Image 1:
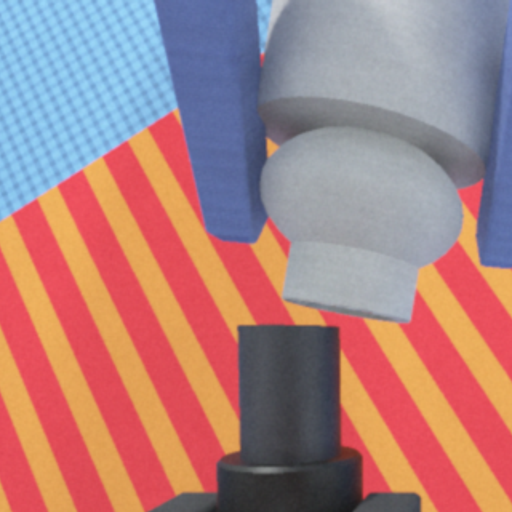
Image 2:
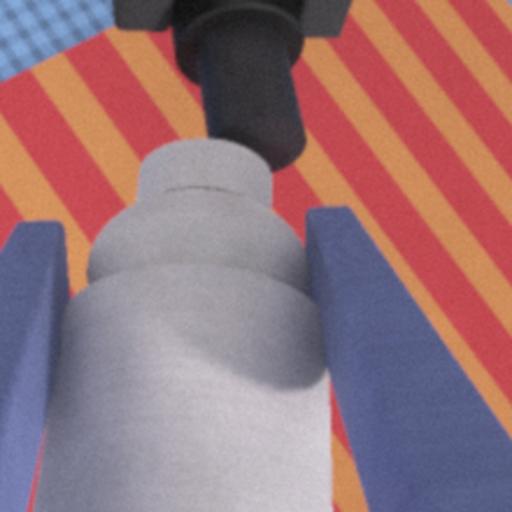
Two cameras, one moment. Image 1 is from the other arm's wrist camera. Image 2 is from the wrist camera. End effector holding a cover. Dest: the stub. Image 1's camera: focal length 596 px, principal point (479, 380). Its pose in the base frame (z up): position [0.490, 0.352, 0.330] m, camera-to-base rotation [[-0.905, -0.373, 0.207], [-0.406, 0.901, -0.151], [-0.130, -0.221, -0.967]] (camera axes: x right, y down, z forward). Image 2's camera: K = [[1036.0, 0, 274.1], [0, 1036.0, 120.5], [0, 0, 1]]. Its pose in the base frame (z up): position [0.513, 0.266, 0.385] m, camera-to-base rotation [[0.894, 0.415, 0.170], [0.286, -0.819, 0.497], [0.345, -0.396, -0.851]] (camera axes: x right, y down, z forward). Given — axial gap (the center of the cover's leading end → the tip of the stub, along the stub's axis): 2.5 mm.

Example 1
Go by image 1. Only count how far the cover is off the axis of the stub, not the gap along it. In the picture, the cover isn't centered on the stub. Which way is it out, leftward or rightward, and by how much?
Rightward, 9 mm
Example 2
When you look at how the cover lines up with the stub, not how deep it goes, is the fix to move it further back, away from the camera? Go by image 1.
No
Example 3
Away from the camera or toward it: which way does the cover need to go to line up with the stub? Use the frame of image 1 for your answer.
toward
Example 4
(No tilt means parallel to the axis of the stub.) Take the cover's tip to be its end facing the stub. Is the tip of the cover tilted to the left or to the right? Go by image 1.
The tip is tilted to the left.
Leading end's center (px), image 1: (347, 312)
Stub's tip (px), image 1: (289, 326)
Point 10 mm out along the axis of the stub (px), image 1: (288, 261)
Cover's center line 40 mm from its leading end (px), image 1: (388, 67)
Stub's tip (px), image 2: (258, 147)
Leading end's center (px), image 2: (205, 177)
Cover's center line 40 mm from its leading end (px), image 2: (189, 427)
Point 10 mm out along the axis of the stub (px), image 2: (268, 200)
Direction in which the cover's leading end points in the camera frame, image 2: [0.01, -0.79, 0.62]
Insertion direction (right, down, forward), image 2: [-0.16, -0.77, 0.61]
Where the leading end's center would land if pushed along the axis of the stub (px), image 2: (203, 164)
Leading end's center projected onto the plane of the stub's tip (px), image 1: (347, 327)
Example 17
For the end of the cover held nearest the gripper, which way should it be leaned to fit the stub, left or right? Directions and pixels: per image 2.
right
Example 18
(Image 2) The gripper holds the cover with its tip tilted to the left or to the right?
The tip is tilted to the right.
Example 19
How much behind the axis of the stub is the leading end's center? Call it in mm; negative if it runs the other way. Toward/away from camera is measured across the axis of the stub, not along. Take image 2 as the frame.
2
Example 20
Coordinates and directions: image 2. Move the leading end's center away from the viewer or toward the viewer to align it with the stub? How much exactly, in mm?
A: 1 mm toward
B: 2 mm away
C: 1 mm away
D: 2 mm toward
D
